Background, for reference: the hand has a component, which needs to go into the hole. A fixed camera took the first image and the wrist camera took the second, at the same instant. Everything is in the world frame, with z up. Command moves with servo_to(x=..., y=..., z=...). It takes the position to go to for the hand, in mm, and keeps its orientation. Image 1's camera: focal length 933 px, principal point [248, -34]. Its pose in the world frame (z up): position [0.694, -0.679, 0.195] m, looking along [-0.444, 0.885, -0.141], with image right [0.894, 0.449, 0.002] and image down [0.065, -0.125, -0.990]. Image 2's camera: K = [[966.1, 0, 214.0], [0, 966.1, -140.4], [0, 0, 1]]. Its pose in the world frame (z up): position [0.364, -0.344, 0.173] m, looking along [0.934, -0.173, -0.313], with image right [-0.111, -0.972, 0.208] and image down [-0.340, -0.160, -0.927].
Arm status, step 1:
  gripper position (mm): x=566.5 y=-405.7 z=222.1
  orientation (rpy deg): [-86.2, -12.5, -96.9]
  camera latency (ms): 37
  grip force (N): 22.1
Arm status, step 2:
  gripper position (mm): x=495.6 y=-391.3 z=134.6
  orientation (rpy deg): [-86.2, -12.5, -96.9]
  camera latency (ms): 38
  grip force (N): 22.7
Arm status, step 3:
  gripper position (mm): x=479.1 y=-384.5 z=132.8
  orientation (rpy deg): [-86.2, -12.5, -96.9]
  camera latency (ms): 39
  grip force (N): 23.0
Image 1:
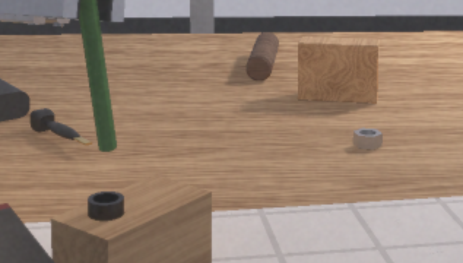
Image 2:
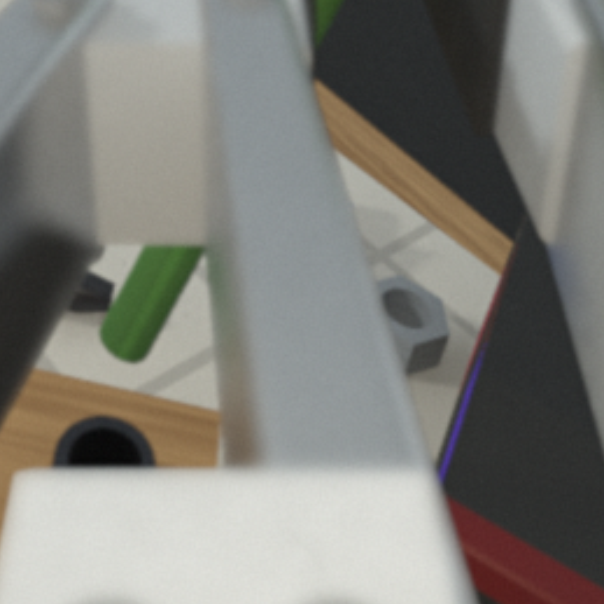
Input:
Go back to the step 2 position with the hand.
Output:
servo_to(x=495.6, y=-391.3, z=134.6)

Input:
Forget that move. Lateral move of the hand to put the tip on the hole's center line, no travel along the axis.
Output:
servo_to(x=478.3, y=-385.6, z=132.8)
